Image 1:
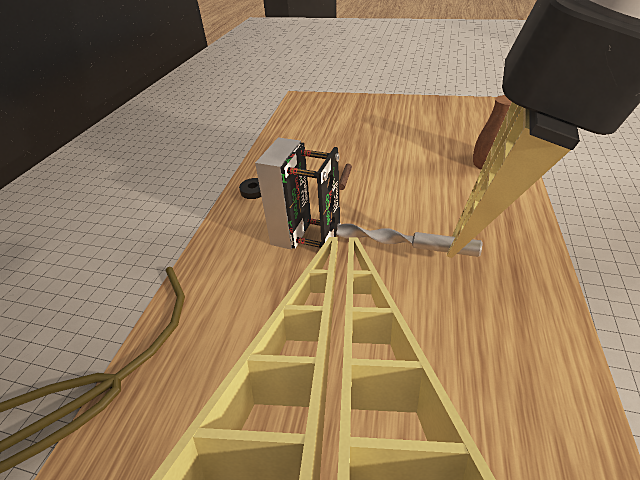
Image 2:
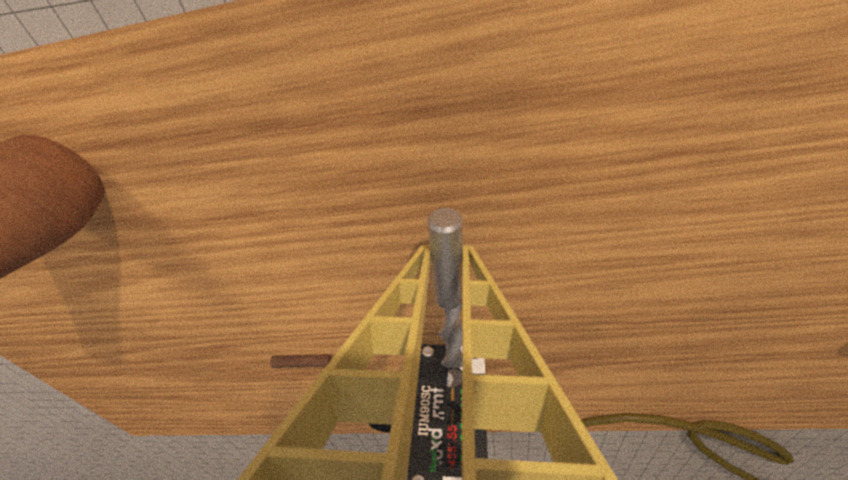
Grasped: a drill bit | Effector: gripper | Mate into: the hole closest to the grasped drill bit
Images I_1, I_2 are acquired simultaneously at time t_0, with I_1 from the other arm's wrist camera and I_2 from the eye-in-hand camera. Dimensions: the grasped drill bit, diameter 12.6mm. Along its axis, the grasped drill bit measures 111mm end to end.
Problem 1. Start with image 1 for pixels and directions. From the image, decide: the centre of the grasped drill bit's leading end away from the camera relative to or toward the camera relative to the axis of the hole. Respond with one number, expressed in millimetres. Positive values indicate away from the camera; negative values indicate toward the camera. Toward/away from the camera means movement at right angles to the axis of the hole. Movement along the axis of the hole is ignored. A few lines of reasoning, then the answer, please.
Image 1: leading end at (338, 229), hole at (332, 224)
Image 2: leading end at (452, 363), hole at (451, 375)
Let g be the gap along the axis, d the offset away from image 1's camera, and s the offset downward in image 1
s ≈ 3.5 mm
In image 1 it looks 6.0 mm out along the axis: 0.96 g + 0.27 d = 6.0
In image 2 it looks 0.5 mm across the axis (right is positive): -0.73 d + 0.69 s = 0.5
Solving: g = 5.5 mm, d = 2.6 mm
Final answer: 2.6

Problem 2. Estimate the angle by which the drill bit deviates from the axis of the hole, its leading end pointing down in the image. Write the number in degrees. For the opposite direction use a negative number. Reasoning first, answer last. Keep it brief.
Leading end at (338, 229)
50 mm back along its center line: (399, 237)
If it were straight, that would be at (398, 241)
The difference has a component of 3.9 px up in the image
At about 1.27 px/mm, that's 3.9 / 1.27 = 3.1 mm
Its rear end leans asin(3.1 / 50) = 4° that way, so its leading end points down in the image
Final answer: 4

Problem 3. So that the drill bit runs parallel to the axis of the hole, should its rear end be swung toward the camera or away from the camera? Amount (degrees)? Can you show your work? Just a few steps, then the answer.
If it were straight, the drill bit would be seen about 75° from end-on
It's seen about 74° from end-on
Its rear end leans 75 - 74 = 1° toward the camera, so its leading end points away from the camera
Final answer: Away, 1 deg
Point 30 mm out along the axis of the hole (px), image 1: (367, 231)
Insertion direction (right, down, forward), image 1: [-0.93, -0.20, 0.30]
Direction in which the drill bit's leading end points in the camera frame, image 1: [-0.94, -0.14, 0.32]
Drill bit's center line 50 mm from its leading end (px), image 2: (449, 312)
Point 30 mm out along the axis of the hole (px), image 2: (451, 345)
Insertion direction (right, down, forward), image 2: [0.05, 0.71, 0.70]
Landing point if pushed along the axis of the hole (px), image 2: (452, 368)
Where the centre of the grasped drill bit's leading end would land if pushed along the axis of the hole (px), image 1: (332, 228)
